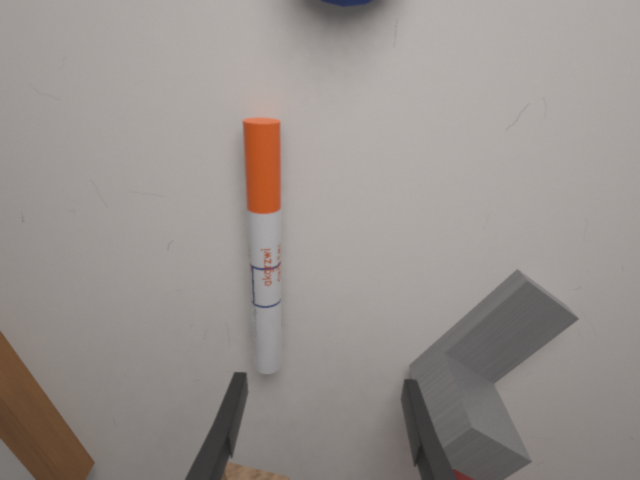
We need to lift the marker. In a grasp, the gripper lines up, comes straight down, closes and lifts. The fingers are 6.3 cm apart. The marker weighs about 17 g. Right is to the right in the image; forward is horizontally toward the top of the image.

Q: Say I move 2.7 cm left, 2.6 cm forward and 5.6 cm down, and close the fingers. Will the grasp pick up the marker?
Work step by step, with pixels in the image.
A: Open fingertips: (212, 258) and (335, 263)
Their height above the table: 0.8 cm
Way in: clear.
The fingers overlap it by 0.8 cm from their tips.
Width at the pads: 1.5 cm
Once gripped, the pads press on it about 5° from head-on.
Weight: about 17 g
Center of mass: (265, 261), 0.1 cm horizontally from the middle of where it's gripped
The pads can hold that.
Answer: Yes

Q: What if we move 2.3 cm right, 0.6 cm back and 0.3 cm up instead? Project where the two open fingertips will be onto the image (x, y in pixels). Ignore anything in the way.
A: (303, 400) and (459, 406)

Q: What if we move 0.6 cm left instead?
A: (234, 382) and (388, 388)

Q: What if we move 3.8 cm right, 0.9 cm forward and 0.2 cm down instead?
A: (340, 365) and (498, 371)

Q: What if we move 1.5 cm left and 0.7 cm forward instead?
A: (209, 369) and (366, 375)
